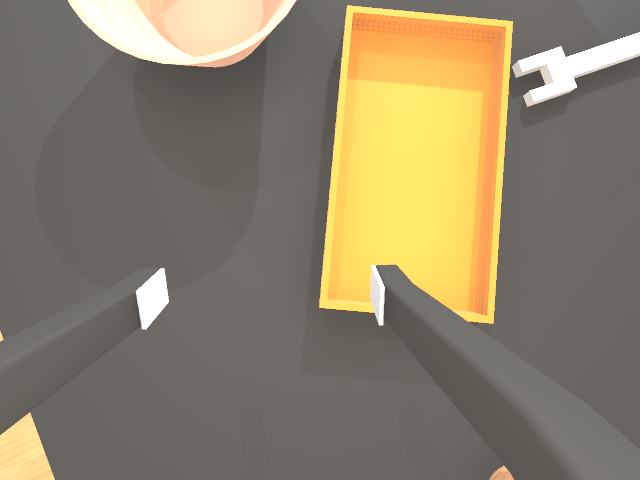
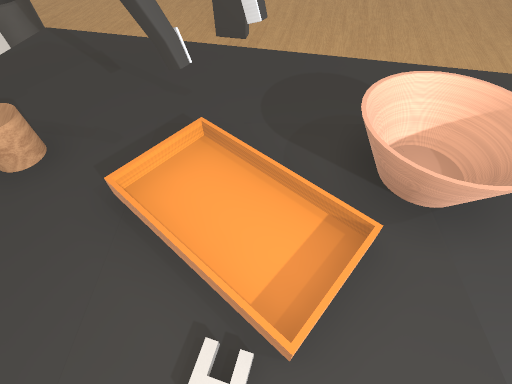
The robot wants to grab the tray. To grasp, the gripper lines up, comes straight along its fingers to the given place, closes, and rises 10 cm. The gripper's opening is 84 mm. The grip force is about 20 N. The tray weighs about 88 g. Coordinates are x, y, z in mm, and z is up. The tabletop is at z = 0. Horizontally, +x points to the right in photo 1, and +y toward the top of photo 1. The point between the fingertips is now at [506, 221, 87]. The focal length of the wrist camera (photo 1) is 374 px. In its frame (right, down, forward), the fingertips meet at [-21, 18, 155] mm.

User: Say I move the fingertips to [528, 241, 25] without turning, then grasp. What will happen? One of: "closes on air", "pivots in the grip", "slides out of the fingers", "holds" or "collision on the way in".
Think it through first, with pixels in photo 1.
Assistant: Open fingertips: [247, 243] and [391, 241]
Their height above the table: 25 mm
Way in: clear.
Between the pads: nothing. They close 2 mm short of it.
Answer: closes on air
